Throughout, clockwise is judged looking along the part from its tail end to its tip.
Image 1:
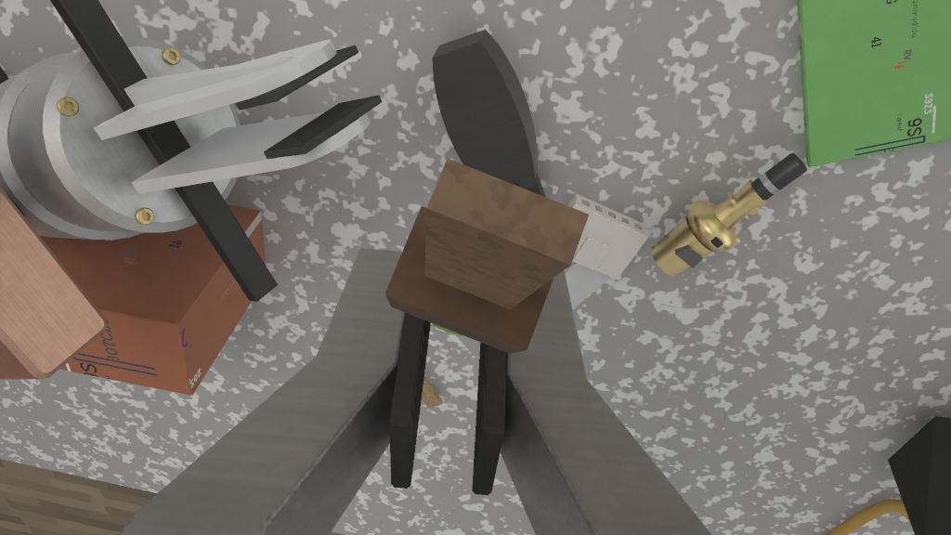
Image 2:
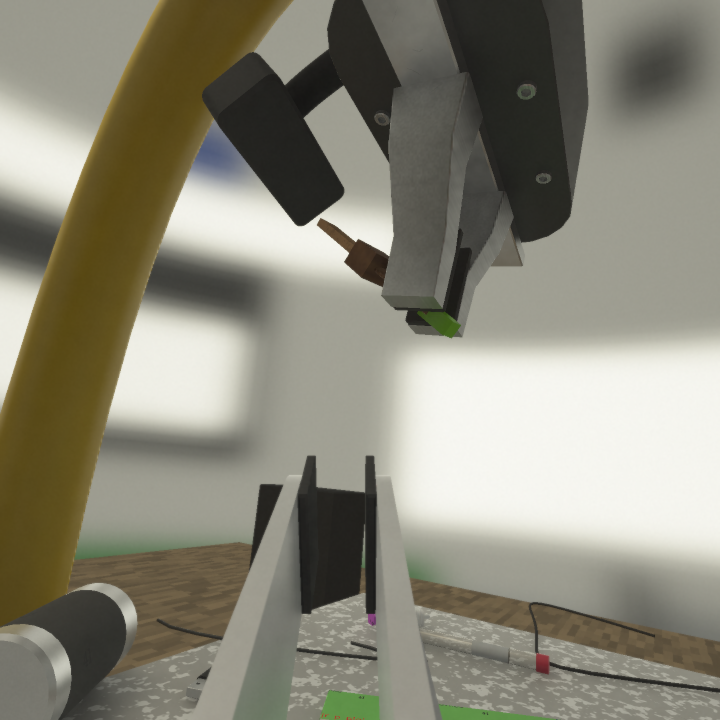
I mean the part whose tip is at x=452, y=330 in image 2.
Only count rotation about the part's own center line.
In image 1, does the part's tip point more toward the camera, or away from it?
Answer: away

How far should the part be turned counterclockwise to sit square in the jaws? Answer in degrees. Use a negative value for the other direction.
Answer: 16

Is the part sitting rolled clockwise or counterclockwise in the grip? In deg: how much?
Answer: clockwise, 16 degrees
